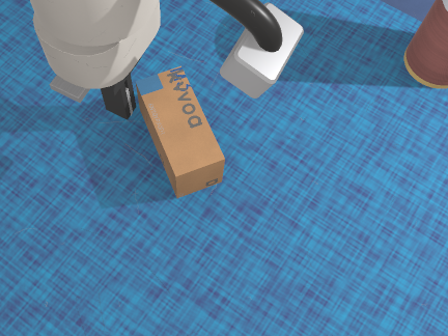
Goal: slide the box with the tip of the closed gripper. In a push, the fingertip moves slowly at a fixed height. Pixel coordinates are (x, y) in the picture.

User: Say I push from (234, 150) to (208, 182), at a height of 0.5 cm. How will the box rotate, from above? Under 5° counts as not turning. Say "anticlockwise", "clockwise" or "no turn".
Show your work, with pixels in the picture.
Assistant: In the picture, it goes mostly down.
The center of mass is at (179, 132). Projected to the push's height, it's at (179, 141).
The push's line passes right of the center of mass.
Pushing down, right of the center of mass, turns it clockwise.
Answer: clockwise
